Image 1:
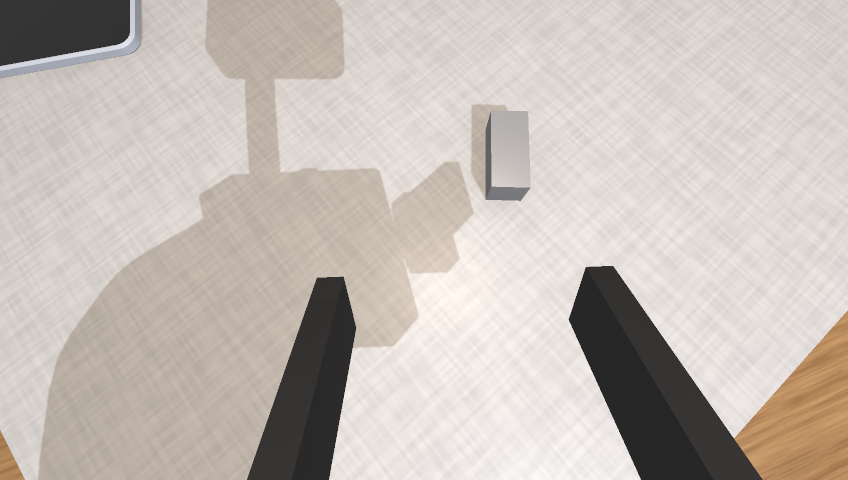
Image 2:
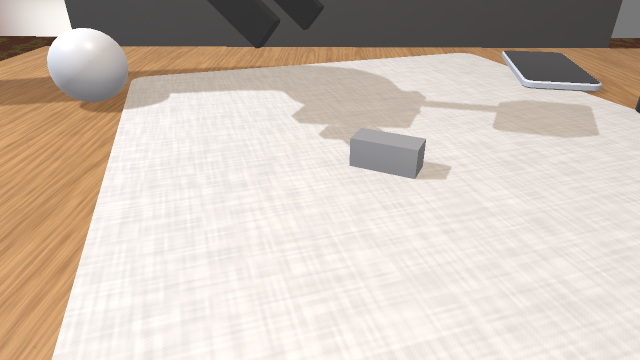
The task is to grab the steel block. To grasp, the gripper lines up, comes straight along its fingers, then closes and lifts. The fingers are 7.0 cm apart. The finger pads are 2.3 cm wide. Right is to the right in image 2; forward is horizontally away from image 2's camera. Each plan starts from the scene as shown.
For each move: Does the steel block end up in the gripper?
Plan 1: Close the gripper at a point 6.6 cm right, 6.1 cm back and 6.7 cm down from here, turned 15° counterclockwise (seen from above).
Yes
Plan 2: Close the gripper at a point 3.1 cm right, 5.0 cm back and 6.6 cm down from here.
No
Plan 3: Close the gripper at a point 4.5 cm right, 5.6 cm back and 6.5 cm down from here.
Yes
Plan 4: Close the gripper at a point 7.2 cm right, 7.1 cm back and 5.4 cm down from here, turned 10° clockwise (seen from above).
Yes
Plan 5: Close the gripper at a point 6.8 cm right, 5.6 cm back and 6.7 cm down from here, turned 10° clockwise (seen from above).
Yes
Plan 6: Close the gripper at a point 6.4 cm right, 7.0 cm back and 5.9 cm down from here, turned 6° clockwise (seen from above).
Yes
